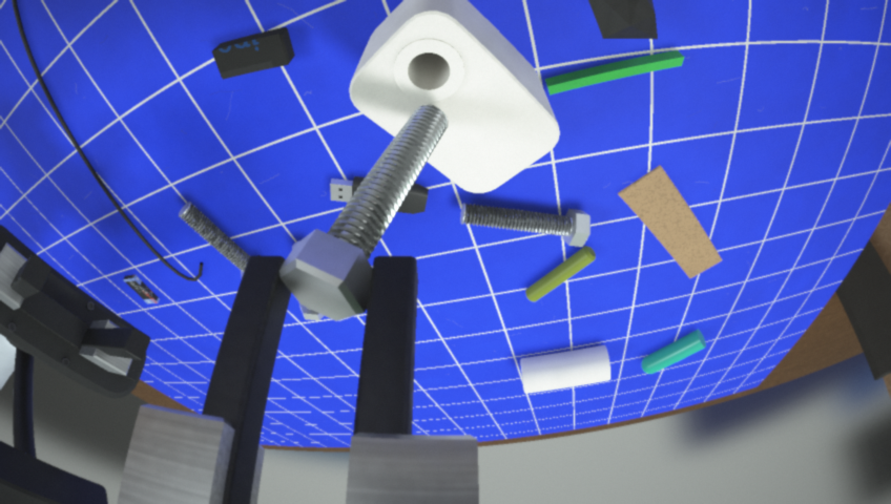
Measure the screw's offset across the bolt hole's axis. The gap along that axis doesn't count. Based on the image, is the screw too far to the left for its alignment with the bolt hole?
No
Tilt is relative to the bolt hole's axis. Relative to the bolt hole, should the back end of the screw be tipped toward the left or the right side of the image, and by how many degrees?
Toward the right side, 18.6 degrees
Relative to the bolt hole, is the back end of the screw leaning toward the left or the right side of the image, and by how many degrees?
Toward the left side, 18.6 degrees
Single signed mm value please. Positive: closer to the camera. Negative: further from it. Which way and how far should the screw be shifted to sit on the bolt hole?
14.4
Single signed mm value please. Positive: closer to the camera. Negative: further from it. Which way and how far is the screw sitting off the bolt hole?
-14.4
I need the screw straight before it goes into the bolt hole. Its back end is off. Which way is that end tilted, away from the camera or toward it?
Away from the camera.
